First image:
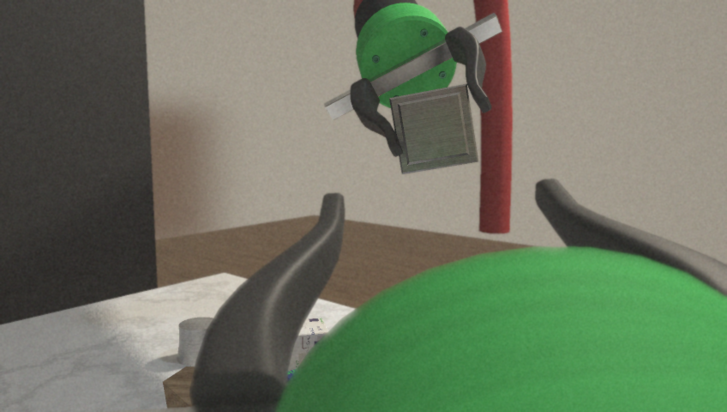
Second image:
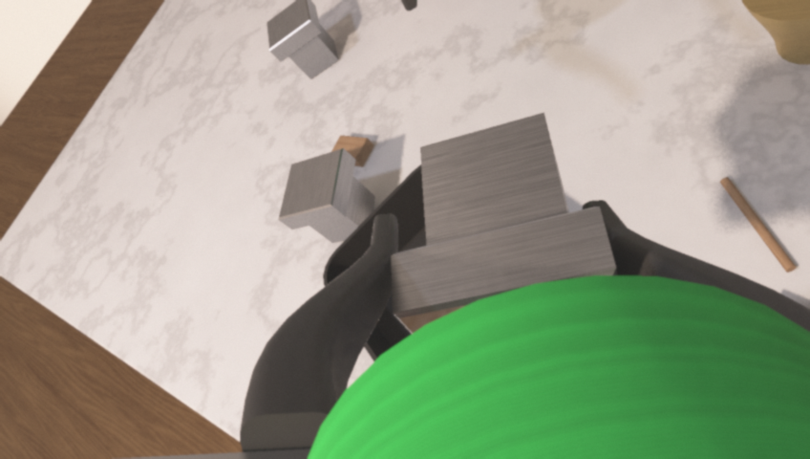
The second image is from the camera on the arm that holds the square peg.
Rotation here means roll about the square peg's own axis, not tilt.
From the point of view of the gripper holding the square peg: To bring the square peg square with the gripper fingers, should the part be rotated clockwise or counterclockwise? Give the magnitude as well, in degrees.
clockwise, 17°
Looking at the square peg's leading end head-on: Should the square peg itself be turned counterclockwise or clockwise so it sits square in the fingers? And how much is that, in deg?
counterclockwise, 17°
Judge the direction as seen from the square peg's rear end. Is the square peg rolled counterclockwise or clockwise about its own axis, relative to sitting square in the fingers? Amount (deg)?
counterclockwise, 17°
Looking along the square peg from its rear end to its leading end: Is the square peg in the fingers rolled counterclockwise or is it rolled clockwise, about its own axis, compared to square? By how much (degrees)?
counterclockwise, 17°
